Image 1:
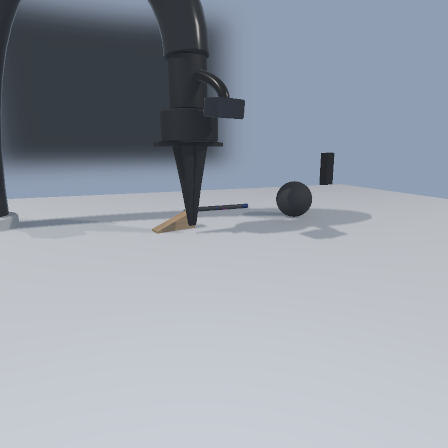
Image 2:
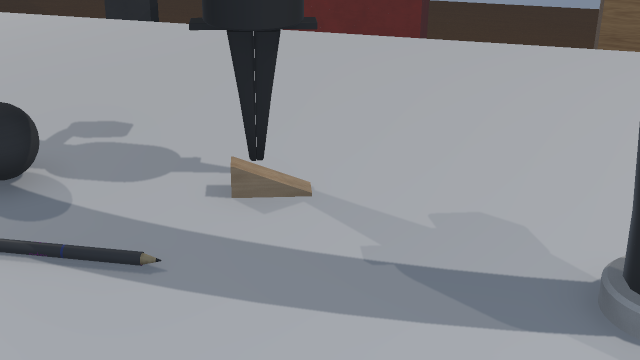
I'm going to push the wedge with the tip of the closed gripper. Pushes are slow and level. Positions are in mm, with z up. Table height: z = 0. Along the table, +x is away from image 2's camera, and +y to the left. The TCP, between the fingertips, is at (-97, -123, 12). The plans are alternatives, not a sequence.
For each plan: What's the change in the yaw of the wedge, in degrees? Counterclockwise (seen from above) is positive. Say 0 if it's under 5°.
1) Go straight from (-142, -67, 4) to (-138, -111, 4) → 0
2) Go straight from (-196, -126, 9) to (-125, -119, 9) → -33
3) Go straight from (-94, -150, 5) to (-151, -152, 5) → -44
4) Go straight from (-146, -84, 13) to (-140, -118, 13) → 0
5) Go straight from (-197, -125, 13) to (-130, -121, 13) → -25
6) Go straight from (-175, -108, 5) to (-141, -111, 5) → -17
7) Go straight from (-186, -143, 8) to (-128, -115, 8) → -27
